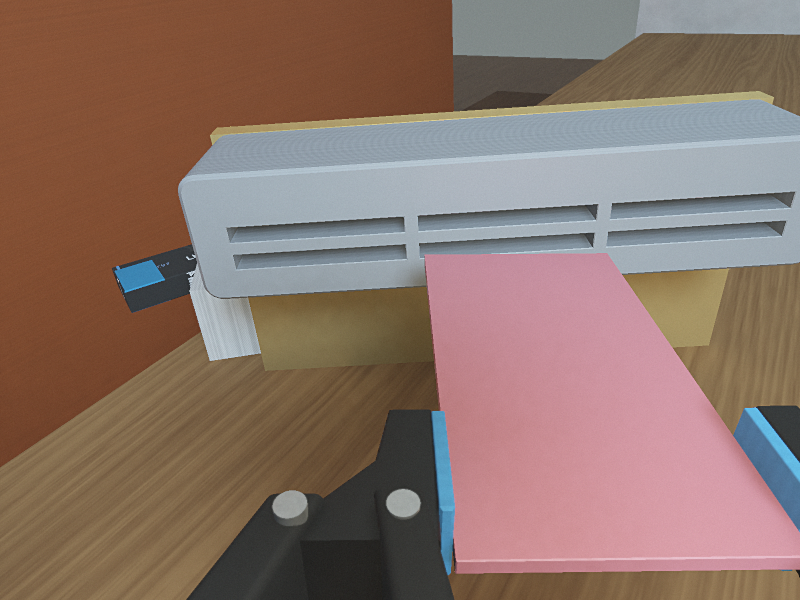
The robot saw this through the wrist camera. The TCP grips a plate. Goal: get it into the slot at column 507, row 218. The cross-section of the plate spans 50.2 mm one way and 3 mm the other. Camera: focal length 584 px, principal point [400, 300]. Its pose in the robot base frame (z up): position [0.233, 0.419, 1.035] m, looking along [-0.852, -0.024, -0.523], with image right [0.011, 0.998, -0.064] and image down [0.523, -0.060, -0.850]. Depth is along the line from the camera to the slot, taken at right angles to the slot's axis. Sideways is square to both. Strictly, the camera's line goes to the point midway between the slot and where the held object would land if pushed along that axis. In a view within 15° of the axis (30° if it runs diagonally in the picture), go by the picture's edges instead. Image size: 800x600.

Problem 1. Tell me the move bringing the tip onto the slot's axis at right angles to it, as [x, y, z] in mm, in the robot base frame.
[0.0, 0.0, 5.9]
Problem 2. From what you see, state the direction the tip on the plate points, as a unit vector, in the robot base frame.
[-1.00, 0.00, 0.00]
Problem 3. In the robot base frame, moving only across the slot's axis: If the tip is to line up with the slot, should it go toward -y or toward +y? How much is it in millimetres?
0.0 mm
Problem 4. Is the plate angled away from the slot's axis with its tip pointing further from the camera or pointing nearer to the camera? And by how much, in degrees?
0°
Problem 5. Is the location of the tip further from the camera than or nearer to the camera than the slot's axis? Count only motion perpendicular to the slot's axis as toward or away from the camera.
further
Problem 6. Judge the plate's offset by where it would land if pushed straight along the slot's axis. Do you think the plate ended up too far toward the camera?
No
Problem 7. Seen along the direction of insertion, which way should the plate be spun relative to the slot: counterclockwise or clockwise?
It should be spun counterclockwise.
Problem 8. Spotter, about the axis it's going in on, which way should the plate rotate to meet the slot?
Counterclockwise
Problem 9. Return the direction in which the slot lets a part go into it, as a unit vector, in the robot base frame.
[-1.00, 0.00, 0.00]
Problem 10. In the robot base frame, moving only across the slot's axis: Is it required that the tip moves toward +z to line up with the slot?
yes
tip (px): [515, 258]
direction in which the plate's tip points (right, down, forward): [-0.01, -0.52, 0.85]
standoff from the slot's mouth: 14.1 mm
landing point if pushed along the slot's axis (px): [506, 236]
